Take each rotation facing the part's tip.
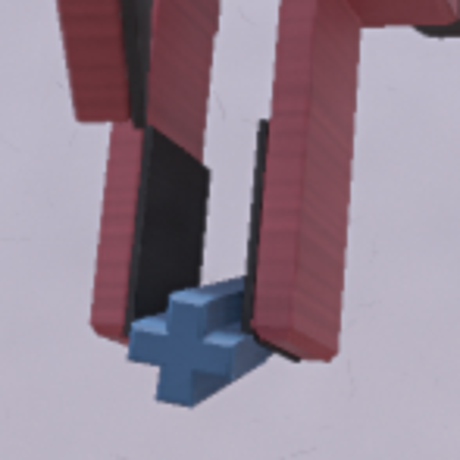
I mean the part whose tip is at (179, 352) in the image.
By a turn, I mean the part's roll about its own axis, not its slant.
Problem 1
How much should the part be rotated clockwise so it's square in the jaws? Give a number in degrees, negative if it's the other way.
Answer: -10.3
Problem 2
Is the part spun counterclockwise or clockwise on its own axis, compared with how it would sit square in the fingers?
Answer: Clockwise
